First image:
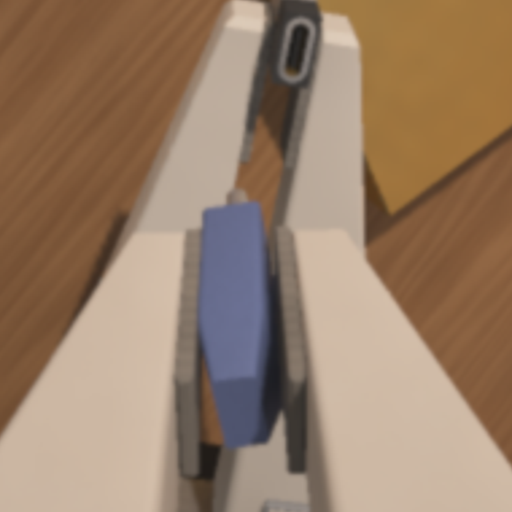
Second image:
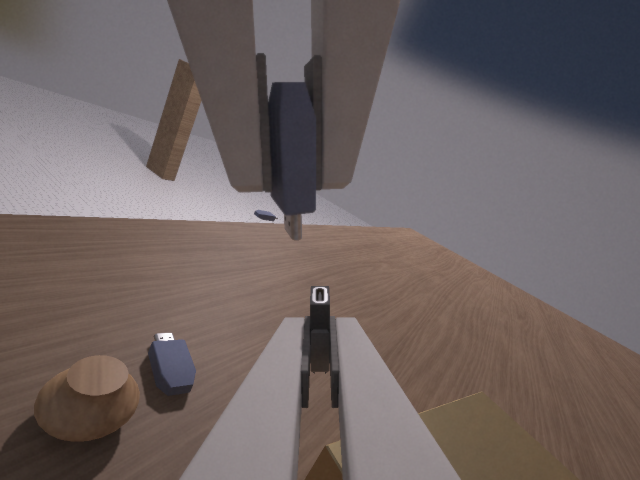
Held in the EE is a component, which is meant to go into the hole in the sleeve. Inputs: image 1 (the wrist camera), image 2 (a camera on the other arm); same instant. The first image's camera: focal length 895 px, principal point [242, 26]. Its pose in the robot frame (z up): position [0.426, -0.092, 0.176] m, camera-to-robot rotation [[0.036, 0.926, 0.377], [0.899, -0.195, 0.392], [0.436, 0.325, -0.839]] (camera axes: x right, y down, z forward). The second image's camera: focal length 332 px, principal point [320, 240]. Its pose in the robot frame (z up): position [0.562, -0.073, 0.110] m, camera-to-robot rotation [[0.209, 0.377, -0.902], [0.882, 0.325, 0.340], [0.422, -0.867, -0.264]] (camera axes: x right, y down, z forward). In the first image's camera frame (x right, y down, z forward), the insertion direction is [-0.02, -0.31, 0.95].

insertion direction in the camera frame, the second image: [0.00, 0.95, 0.32]
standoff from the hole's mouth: 23.6 mm
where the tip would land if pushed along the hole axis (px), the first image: [238, 135]
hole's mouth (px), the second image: [320, 294]
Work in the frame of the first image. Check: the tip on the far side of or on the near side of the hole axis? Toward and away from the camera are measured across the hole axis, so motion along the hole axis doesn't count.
far side
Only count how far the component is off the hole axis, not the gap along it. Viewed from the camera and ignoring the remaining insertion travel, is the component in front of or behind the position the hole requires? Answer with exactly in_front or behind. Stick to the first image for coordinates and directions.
behind
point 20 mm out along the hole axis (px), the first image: [308, 104]
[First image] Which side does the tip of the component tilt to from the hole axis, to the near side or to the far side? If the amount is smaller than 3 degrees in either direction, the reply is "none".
near side
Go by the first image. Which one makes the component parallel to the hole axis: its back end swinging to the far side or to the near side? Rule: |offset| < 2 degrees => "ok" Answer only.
near side
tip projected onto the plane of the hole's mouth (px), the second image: [295, 322]
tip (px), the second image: [293, 233]
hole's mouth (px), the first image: [296, 50]
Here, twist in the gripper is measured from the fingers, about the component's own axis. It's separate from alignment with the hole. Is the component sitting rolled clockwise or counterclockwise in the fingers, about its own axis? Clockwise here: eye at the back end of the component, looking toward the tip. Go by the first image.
counterclockwise
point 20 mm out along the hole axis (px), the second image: [320, 229]
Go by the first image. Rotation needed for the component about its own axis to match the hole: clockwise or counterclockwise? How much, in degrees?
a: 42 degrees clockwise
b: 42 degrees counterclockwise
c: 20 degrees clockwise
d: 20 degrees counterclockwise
c
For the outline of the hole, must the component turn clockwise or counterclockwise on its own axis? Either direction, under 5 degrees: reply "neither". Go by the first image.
clockwise
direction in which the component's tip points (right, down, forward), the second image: [0.00, 0.91, 0.42]
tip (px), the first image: [240, 214]
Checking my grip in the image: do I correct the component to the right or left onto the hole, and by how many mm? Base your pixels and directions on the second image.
Right, 6.7 mm
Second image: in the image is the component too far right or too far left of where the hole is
too far left
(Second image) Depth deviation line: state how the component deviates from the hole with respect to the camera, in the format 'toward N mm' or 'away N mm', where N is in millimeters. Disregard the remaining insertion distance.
toward 14.6 mm
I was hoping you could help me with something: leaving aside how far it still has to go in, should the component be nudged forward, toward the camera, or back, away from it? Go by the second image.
back
